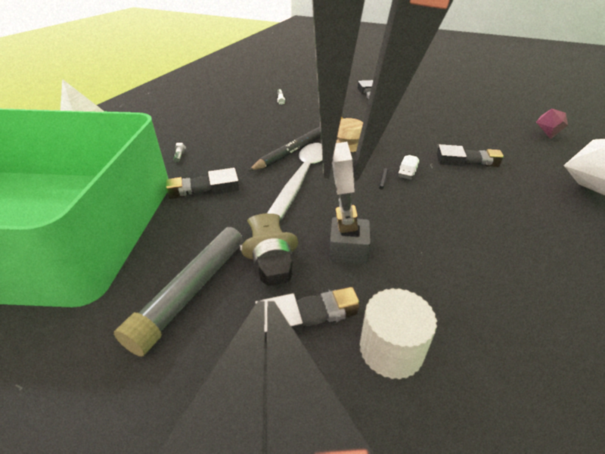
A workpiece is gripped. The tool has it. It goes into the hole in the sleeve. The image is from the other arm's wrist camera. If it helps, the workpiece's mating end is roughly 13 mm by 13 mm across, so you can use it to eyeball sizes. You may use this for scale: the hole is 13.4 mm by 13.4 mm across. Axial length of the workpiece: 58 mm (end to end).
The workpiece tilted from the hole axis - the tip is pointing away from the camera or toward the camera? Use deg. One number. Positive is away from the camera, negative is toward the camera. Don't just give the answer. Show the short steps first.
Tip at [347, 226]
50 mm back along its center line: [341, 163]
If it were straight, that would be at [354, 163]
The difference has a component of 0.9 px toward the camera
At about 0.84 px/mm, that's 0.9 / 0.84 = 1.1 mm
Its tail end leans asin(1.1 / 50) = 1° that way, so its tip points away from the camera
Final answer: 1

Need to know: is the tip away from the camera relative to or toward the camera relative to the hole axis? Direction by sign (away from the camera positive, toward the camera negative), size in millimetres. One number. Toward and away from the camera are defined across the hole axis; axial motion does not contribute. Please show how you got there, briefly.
Tip at [347, 226], hole at [350, 230]
Gap along the axis ≈ 2.2 mm
Pushed straight in, it lands at [347, 228]
Its miss has a component of 1.4 px away from the camera
Scale that way ≈ 0.92 px/mm
Offset = 1.4 / 0.92 = 1.5 mm
Final answer: 1.5

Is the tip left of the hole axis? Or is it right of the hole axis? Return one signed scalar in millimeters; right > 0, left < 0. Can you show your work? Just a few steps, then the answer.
Tip at [347, 226], hole at [350, 230]
Gap along the axis ≈ 2.2 mm
Pushed straight in, it lands at [347, 228]
Its miss has a component of 3.2 px left
Scale that way ≈ 1.44 px/mm
Offset = 3.2 / 1.44 = 2.2 mm
Final answer: -2.2

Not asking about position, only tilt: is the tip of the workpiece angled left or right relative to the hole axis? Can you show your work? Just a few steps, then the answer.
Tip at [347, 226]
50 mm back along its center line: [341, 163]
If it were straight, that would be at [354, 163]
The difference has a component of 12.0 px left
At about 1.65 px/mm, that's 12.0 / 1.65 = 7.3 mm
Its tail end leans asin(7.3 / 50) = 8° that way, so its tip points right
Final answer: Right

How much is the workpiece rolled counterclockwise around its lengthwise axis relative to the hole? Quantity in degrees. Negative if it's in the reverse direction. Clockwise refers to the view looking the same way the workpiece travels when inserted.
9

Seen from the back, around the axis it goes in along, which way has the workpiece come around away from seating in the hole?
Counterclockwise
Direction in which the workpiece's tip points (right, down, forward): [0.13, 0.76, 0.64]
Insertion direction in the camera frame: [-0.02, 0.77, 0.64]
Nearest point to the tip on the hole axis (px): [350, 227]
